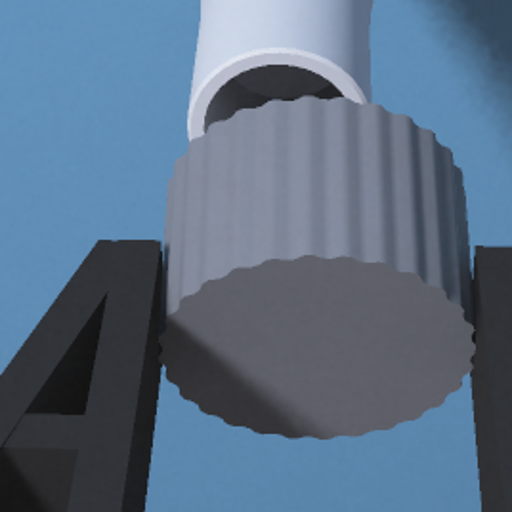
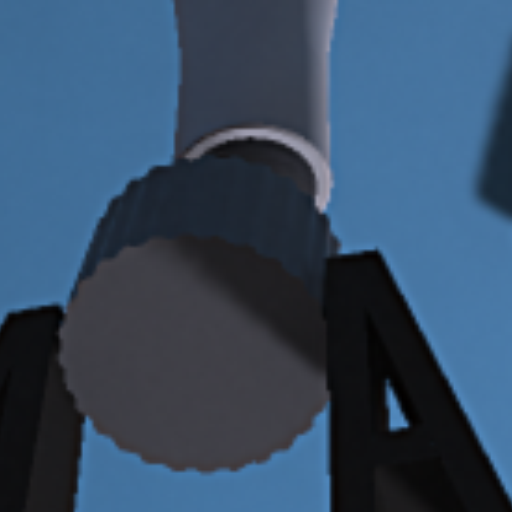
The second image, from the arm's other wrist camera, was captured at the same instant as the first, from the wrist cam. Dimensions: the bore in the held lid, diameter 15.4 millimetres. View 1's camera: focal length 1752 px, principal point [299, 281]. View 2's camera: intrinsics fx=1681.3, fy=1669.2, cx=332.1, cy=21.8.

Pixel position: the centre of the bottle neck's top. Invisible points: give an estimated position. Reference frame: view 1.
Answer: [279, 130]

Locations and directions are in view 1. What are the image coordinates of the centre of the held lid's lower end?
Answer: [316, 199]

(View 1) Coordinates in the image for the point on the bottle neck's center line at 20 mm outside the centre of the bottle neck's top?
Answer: [271, 291]

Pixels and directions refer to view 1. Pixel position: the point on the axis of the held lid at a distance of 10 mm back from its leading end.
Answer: [316, 311]

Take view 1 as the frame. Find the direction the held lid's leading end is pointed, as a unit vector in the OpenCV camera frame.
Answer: [0.00, -0.79, 0.61]

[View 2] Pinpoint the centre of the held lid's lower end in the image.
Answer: [217, 269]

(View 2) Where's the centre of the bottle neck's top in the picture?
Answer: [251, 187]

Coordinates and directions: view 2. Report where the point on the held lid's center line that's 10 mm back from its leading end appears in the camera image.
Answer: [202, 332]

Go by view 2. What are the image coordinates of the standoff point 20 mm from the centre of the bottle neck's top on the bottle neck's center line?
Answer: [248, 357]

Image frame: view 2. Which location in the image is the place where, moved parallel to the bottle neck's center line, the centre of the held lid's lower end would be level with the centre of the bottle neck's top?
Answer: [220, 194]

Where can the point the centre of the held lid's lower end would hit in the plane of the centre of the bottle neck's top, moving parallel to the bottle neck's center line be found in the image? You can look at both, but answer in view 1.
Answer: [317, 128]

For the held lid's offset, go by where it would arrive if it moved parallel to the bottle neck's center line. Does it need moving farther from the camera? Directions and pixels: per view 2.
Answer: No.

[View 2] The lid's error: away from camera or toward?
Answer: Away from the camera.

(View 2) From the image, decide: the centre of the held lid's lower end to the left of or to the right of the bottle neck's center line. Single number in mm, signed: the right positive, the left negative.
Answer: -2.7

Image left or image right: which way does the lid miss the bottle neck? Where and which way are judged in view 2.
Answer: Image left

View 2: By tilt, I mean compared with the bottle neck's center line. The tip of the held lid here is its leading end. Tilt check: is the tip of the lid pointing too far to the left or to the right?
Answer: right

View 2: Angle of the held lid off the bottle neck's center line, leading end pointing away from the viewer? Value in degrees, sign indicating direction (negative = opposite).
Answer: +14

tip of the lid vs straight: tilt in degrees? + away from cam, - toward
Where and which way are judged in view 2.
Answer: +14°

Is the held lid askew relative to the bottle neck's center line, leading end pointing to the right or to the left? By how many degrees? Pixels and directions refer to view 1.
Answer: 1° left
